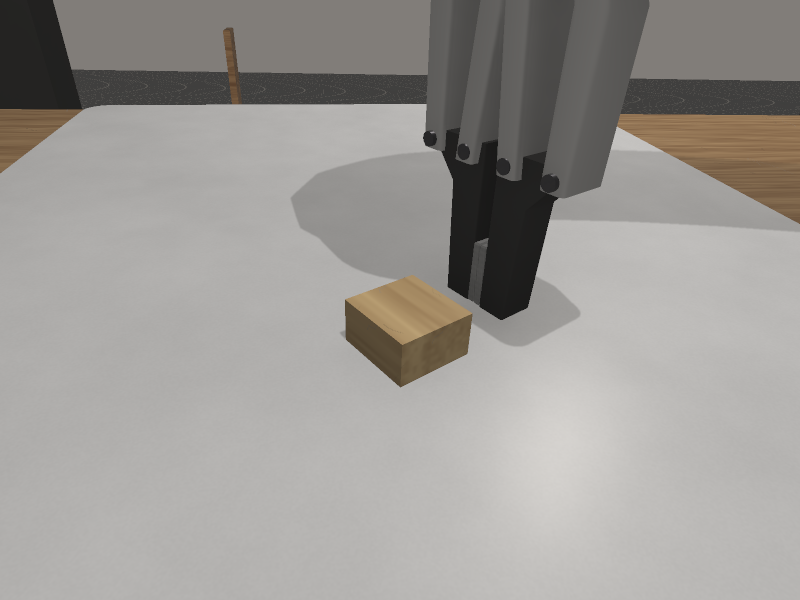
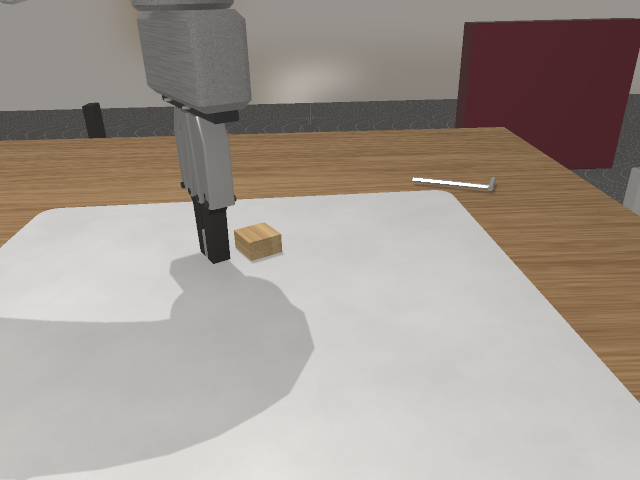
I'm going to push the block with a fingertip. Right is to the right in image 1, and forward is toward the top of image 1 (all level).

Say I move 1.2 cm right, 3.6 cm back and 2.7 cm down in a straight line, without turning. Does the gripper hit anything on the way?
Yes
